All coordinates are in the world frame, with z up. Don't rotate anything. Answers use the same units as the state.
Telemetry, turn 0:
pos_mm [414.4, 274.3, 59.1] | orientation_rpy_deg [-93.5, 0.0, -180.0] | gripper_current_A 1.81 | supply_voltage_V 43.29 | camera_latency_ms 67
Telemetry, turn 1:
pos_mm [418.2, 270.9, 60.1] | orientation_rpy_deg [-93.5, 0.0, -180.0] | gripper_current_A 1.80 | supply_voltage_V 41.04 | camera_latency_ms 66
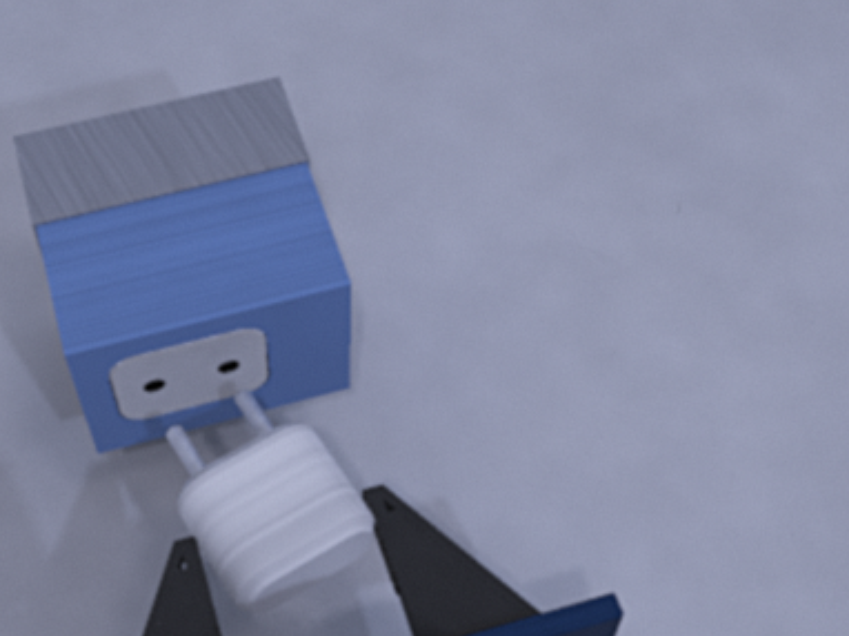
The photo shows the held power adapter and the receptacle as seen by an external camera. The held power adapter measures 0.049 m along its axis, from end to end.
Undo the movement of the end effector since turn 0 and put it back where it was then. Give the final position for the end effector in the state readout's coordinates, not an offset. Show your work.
Now at [418.2, 270.9, 60.1]
Move by [-3.8, 3.4, -1.0]
x: 418.2 - 3.8 = 414.4
y: 270.9 + 3.4 = 274.3
z: 60.1 - 1.0 = 59.1
So: [414.4, 274.3, 59.1]
